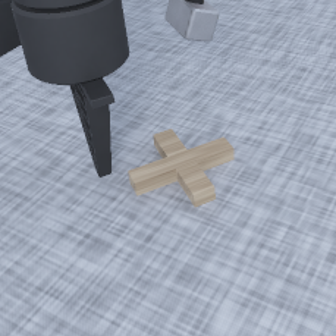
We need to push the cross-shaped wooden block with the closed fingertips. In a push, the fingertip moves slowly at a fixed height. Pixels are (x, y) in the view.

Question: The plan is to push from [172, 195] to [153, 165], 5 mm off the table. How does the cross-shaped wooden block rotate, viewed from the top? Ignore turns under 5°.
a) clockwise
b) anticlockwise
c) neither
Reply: a
